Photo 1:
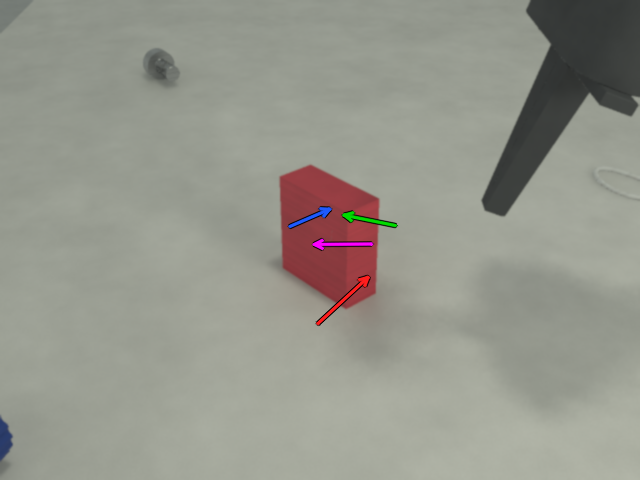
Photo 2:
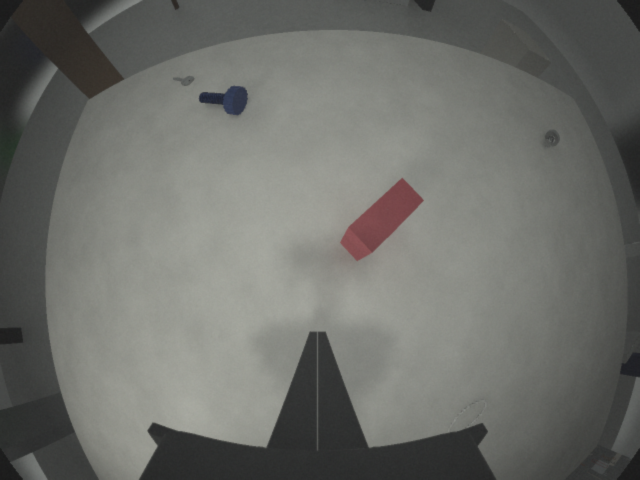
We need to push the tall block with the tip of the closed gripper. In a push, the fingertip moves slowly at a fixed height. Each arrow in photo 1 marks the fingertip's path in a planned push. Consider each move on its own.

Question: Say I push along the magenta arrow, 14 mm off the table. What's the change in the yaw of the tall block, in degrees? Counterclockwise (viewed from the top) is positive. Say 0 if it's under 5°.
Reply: 18

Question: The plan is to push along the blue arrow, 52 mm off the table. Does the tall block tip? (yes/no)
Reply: yes

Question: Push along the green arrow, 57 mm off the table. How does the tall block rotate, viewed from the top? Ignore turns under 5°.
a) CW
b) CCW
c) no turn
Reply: a
